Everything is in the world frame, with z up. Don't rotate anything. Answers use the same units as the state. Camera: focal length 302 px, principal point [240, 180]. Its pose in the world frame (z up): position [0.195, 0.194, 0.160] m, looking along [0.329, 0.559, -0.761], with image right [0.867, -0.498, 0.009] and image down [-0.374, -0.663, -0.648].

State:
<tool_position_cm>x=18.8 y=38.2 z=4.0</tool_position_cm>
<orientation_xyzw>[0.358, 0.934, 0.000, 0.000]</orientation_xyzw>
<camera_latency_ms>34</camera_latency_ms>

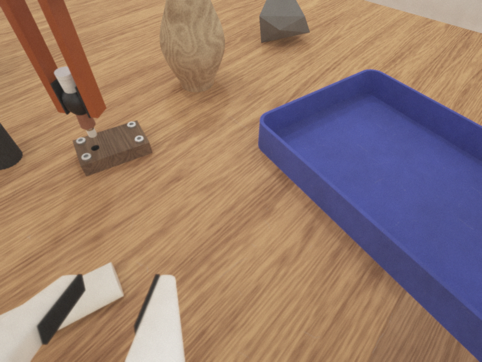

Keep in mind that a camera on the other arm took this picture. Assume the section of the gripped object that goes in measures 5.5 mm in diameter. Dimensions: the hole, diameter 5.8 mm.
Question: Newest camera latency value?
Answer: 34 ms
